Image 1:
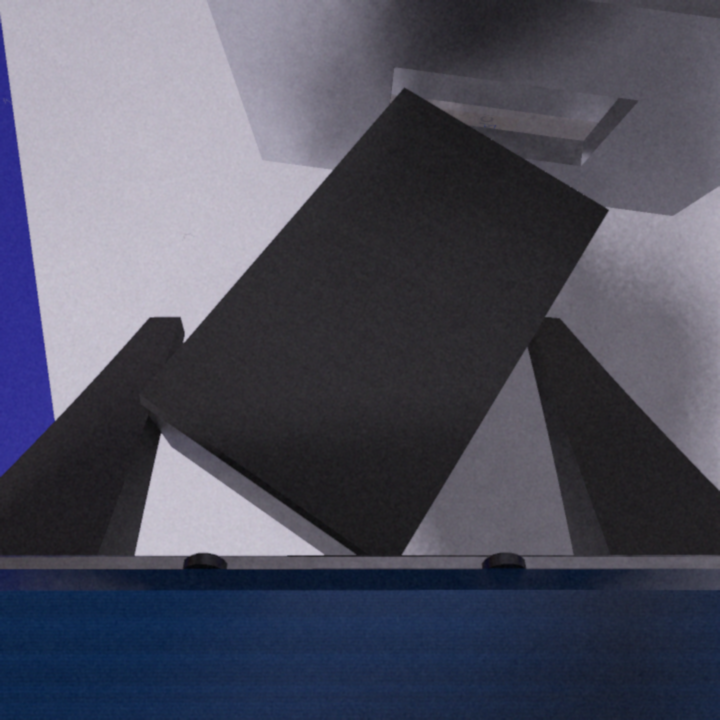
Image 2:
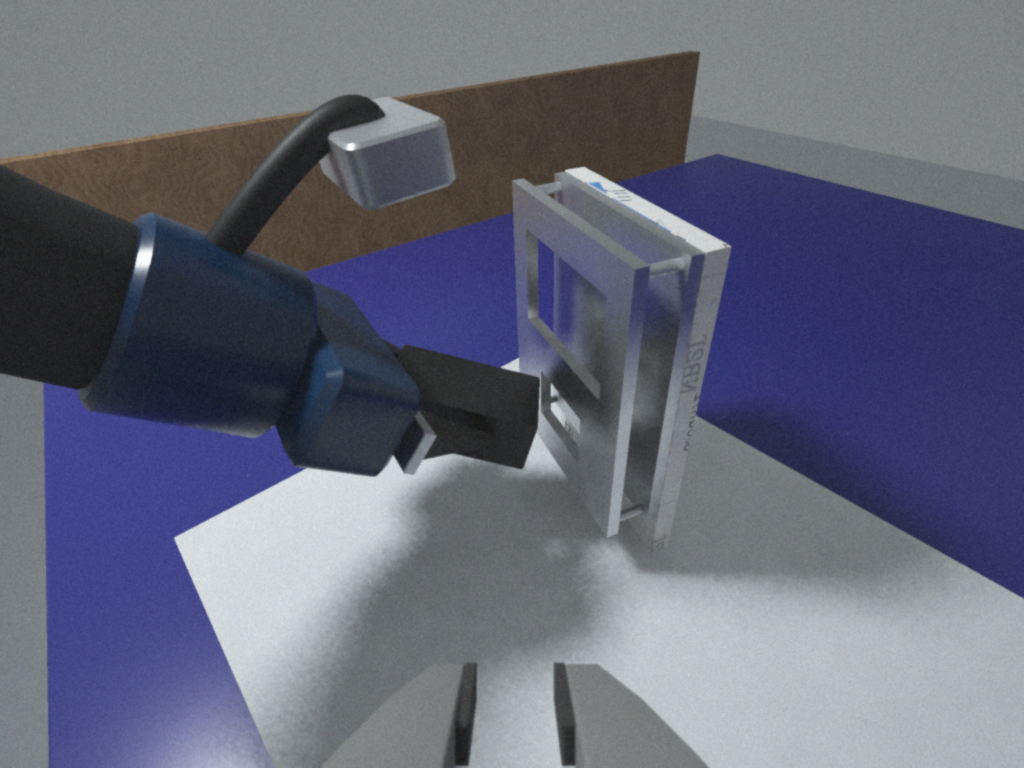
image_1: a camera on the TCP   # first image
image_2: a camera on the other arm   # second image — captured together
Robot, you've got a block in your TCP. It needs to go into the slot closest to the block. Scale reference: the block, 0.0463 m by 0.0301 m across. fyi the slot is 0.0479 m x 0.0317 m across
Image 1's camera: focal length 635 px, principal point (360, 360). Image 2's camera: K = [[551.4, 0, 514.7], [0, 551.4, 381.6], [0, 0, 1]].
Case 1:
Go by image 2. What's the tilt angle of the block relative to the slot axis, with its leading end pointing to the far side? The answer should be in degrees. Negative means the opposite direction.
-8
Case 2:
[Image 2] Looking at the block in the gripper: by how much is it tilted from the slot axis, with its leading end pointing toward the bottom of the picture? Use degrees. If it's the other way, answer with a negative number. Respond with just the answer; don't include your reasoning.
30
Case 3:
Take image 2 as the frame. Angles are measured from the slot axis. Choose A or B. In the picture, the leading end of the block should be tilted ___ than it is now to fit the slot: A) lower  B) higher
B
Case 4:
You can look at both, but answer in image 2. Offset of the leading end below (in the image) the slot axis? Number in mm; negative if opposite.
-1.0
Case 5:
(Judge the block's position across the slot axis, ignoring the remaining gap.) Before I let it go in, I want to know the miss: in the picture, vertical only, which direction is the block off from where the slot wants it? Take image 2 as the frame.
Up
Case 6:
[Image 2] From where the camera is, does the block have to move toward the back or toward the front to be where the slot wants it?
front
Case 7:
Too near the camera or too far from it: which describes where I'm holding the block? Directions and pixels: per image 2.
Too far from it.
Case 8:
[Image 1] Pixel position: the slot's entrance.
(497, 122)
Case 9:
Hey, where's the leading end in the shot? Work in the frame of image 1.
(484, 191)
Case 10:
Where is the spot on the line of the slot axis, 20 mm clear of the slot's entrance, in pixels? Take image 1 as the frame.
(487, 210)
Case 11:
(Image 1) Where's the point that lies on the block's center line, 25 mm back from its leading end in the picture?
(425, 273)
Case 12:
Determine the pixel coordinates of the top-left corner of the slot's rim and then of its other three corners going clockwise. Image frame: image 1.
(393, 67), (639, 100), (580, 166), (385, 139)
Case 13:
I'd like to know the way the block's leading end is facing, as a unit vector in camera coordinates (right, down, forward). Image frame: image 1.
[0.55, -0.76, 0.36]
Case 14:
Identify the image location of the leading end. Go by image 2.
(532, 422)
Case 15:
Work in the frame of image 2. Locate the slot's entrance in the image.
(558, 415)
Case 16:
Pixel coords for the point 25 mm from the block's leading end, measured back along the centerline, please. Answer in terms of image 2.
(488, 411)
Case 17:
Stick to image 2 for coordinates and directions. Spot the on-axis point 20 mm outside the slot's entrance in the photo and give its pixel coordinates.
(526, 425)
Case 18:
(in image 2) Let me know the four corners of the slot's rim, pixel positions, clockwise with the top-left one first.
(540, 370), (580, 419), (578, 463), (541, 412)
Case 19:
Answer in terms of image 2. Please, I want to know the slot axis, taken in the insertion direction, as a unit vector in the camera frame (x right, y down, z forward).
[0.92, -0.26, 0.29]
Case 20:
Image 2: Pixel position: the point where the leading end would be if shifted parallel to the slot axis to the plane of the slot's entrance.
(557, 414)
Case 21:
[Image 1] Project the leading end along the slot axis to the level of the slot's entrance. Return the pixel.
(492, 121)
